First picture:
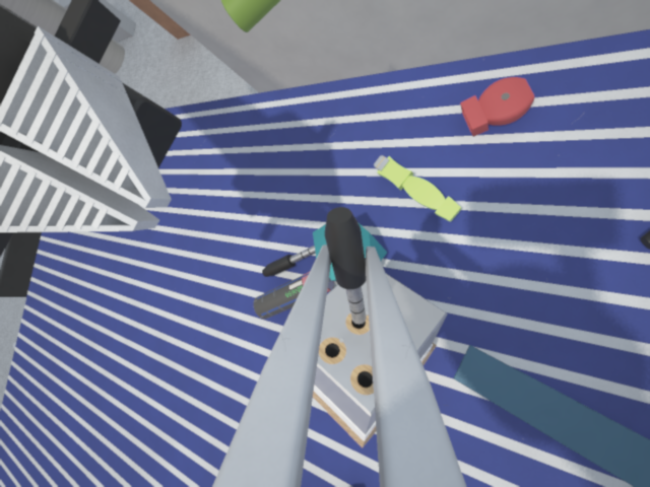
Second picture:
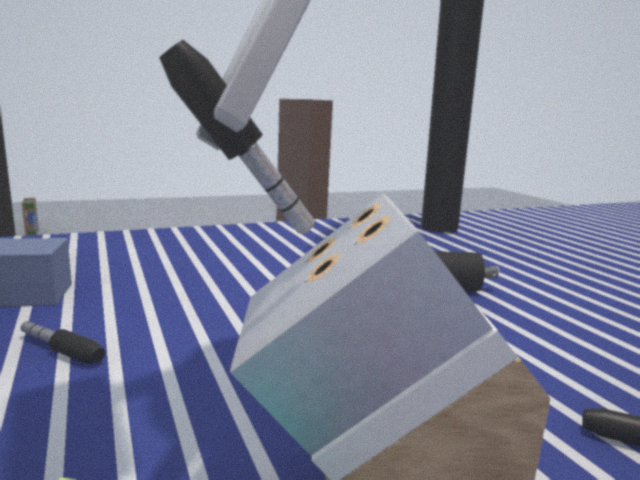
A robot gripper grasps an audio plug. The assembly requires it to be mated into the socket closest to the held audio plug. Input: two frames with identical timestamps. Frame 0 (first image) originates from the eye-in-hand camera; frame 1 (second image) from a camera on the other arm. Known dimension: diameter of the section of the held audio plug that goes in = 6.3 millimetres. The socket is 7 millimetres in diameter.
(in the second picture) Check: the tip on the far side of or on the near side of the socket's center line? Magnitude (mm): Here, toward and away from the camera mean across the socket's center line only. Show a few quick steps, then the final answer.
The second picture: tip at [307, 228], socket at [323, 267]
The first picture: tip at [359, 318], socket at [358, 322]
Let g be the gap along the axis, d the offset away from the second picture's camera, and s the offset to the right in the second picture
s ≈ 3.9 mm
In the second picture it looks 11.9 mm out along the axis: 0.96 g + 0.27 d = 11.9
In the first picture it looks 0.2 mm across the axis (right is positive): 0.91 d - 0.41 s = 0.2
Solving: g = 11.8 mm, d = 2.0 mm
So: Far side, 2.0 mm
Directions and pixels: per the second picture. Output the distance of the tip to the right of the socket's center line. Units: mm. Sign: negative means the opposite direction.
3.9
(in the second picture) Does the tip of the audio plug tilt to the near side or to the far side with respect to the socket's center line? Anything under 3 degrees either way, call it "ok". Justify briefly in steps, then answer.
If it were straight, the audio plug would be seen about 79° from end-on
It's seen about 70° from end-on
Its rear end leans 79 - 70 = 9° to the near side, so its tip points to the far side
So: Far side
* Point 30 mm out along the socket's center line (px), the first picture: [362, 287]
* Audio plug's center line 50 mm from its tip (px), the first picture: [343, 239]
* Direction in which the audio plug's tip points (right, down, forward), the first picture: [0.18, 0.70, 0.70]
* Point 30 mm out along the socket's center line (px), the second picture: [257, 190]
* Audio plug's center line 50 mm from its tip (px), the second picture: [198, 84]
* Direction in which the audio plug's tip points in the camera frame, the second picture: [0.56, 0.74, 0.37]
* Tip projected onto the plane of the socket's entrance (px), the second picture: [332, 257]
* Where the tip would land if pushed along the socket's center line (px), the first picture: [358, 330]
